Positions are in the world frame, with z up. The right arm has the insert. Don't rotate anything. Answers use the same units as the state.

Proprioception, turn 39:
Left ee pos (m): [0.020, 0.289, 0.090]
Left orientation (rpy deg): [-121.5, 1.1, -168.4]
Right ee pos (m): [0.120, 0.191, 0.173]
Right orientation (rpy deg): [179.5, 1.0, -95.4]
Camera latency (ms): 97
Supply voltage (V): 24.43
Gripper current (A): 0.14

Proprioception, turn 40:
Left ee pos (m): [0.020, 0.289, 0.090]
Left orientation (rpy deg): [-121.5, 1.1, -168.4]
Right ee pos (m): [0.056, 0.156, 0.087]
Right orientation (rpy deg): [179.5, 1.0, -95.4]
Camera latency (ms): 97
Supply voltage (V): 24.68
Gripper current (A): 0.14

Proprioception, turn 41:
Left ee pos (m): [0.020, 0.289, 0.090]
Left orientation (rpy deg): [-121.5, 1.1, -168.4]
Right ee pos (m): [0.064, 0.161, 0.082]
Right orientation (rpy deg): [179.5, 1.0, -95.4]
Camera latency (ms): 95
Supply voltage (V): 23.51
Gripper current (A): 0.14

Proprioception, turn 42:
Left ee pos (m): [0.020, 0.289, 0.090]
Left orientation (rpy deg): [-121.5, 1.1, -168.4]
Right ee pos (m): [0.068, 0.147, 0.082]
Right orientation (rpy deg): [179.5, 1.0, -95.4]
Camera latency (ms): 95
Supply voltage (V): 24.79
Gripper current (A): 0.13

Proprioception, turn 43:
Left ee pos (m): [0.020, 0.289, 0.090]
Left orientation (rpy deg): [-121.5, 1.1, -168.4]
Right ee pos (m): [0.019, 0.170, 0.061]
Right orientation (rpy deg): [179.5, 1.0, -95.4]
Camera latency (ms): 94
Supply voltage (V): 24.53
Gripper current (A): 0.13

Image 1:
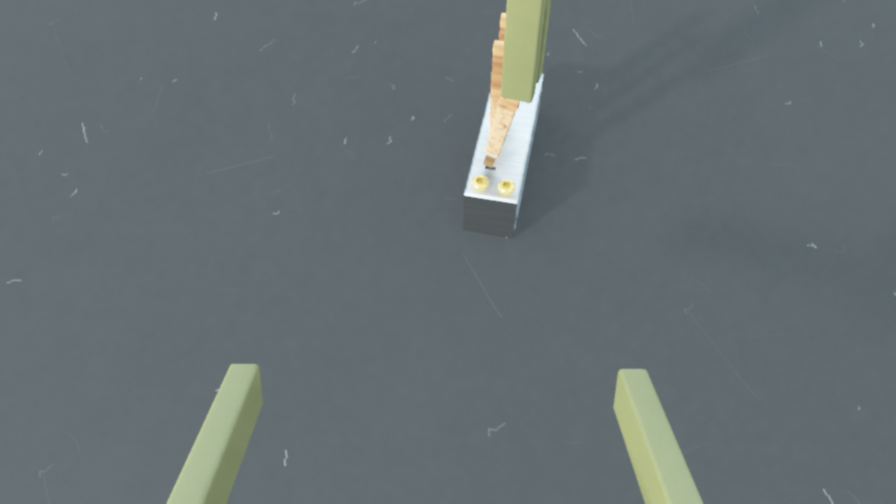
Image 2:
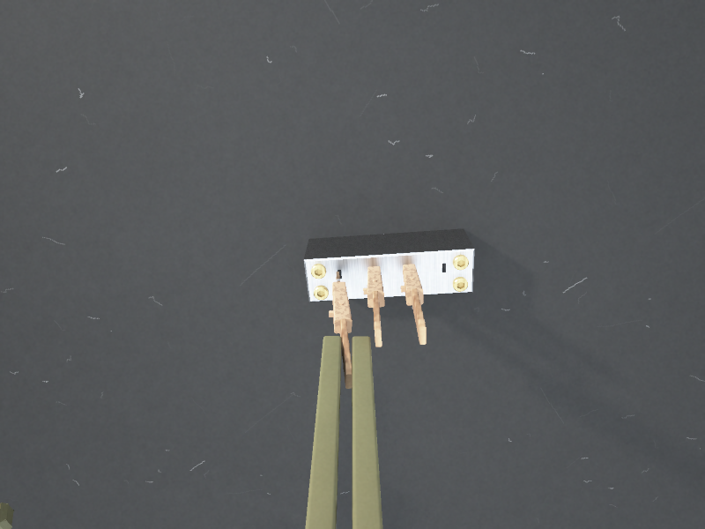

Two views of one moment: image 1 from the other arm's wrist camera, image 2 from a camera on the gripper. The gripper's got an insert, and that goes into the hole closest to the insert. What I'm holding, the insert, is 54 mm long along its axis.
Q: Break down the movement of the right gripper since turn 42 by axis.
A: [-0.049, 0.023, -0.021]
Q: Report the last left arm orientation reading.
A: [-121.5, 1.1, -168.4]
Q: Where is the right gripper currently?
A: [0.019, 0.170, 0.061]
